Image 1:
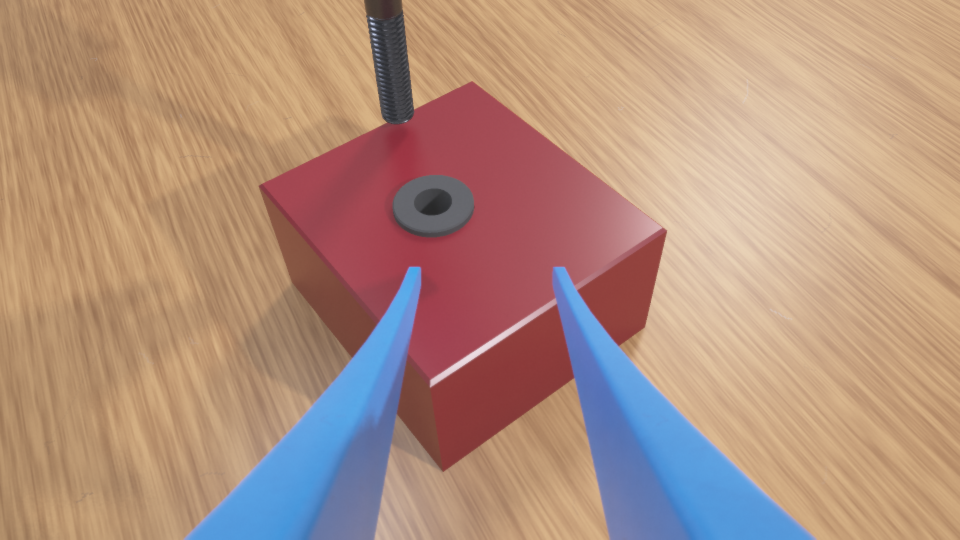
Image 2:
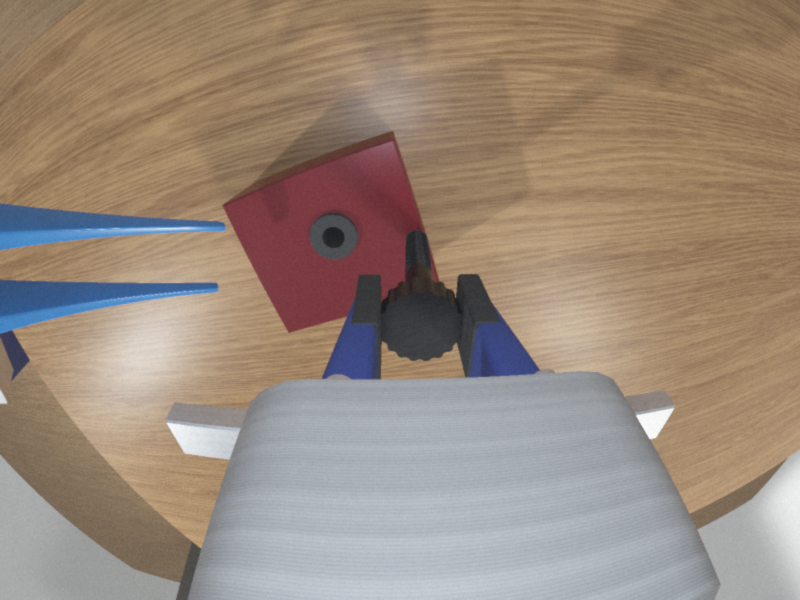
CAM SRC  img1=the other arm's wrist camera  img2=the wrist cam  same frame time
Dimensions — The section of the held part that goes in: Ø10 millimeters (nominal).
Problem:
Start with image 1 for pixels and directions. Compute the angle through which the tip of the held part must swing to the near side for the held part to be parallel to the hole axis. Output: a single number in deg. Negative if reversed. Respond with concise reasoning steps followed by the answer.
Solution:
If it were straight, the held part would be seen about 52° from end-on
It's seen about 49° from end-on
Its back end leans 52 - 49 = 3° to the near side, so its tip points to the far side
Answer: 3
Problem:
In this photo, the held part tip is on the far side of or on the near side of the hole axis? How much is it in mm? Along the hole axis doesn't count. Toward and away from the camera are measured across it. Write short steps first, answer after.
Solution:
Image 1: tip at [397, 114], hole at [433, 201]
Image 2: tip at [416, 240], hole at [333, 237]
Let g be the gap along the axis, d the offset away from image 1's camera, and s the offset to the right in image 1
s ≈ -6.7 mm
In image 1 it looks 26.8 mm out along the axis: 0.71 g + 0.7 d + 0.02 s = 26.8
In image 2 it looks 34.4 mm across the axis (right is positive): 0.98 d + 0.2 s = 34.4
Solving: g = 2.0 mm, d = 36.5 mm
Answer: 36.5 mm to the far side
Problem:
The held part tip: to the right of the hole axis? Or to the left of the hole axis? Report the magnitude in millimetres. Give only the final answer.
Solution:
6.7 mm left
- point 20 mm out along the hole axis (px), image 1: [426, 144]
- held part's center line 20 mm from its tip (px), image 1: [390, 58]
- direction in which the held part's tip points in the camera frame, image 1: [0.02, 0.61, 0.79]
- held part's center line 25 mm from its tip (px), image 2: [418, 263]
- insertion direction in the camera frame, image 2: [-0.01, -0.51, 0.86]
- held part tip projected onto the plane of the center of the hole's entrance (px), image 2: [416, 238]
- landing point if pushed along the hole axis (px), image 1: [398, 118]
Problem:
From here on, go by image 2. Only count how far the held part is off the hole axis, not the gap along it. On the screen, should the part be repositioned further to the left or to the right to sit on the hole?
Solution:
It should be repositioned further to the left.
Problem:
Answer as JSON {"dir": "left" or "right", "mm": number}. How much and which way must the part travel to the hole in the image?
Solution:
{"dir": "left", "mm": 37.0}
